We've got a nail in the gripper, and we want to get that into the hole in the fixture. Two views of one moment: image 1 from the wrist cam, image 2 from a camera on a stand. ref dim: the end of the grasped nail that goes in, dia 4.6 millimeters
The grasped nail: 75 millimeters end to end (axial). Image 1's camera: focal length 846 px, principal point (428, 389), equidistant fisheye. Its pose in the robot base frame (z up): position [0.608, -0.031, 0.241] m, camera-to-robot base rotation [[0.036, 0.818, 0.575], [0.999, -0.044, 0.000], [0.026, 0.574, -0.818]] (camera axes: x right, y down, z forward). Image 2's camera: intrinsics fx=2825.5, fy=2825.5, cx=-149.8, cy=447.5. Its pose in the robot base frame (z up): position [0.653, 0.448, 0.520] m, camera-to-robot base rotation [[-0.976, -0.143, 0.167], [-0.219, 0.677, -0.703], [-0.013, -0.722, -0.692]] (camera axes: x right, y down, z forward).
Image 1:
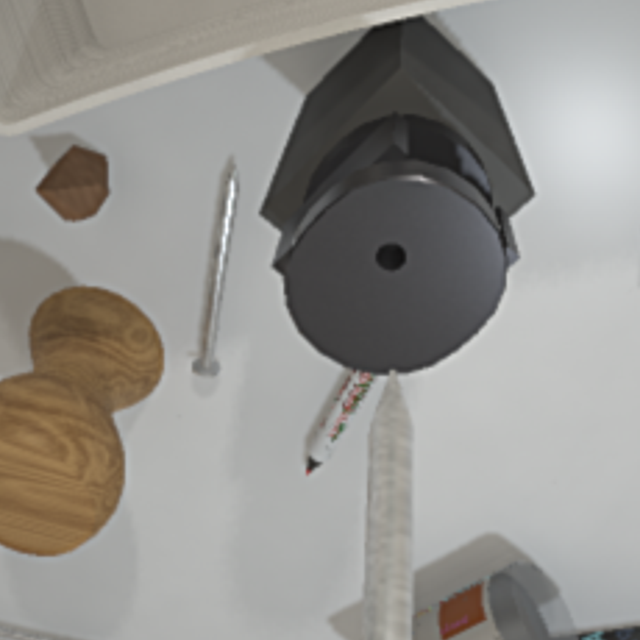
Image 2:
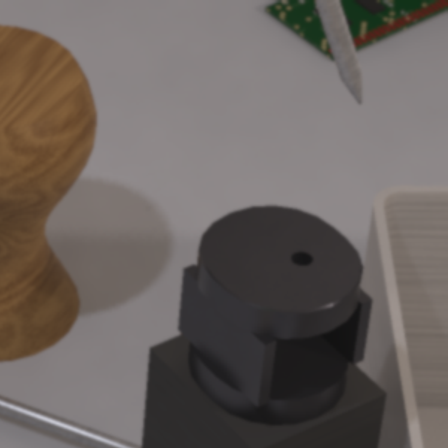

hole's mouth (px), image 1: (391, 257)
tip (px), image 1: (393, 372)
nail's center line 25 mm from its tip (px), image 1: (388, 595)
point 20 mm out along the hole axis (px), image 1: (389, 321)
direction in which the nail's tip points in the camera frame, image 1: [0.00, -0.84, 0.55]
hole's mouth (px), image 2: (302, 258)
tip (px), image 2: (360, 103)
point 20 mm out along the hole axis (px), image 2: (311, 186)
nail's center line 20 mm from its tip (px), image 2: (334, 22)
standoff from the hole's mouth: 44.2 mm
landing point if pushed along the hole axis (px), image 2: (337, 267)
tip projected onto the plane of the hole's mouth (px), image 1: (396, 210)

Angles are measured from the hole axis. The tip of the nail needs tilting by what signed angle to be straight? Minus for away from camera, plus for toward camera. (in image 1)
-22°

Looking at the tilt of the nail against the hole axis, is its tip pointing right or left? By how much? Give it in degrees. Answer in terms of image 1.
0°

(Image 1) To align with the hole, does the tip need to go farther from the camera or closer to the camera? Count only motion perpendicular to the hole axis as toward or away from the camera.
farther

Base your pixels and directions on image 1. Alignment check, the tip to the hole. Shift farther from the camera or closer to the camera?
farther

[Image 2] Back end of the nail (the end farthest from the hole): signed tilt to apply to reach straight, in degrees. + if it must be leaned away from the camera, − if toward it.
-3°
